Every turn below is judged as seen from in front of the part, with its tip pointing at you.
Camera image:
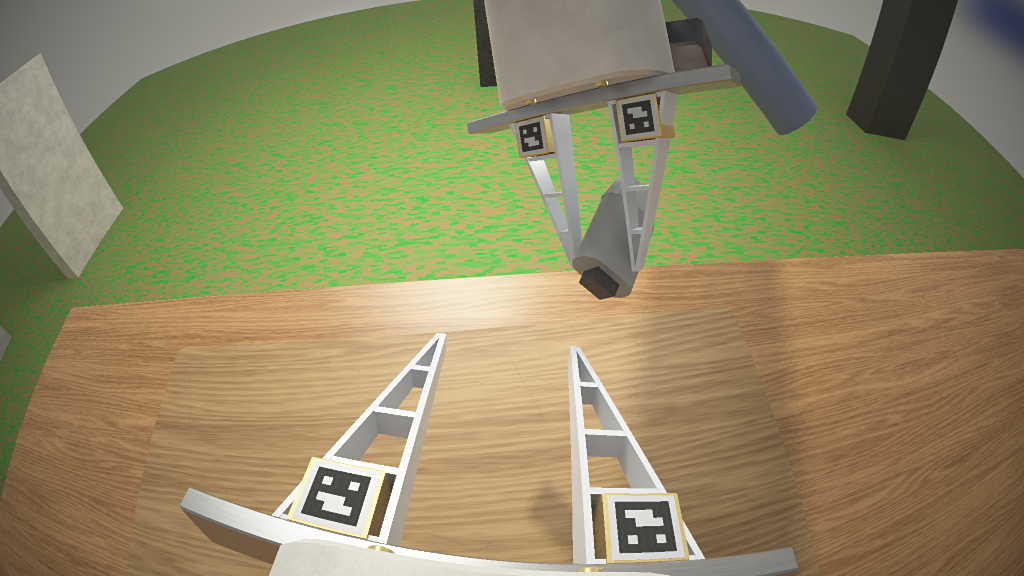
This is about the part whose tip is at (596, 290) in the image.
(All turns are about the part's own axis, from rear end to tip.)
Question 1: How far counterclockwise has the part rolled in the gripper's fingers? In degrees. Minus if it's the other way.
23
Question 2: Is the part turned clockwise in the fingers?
no
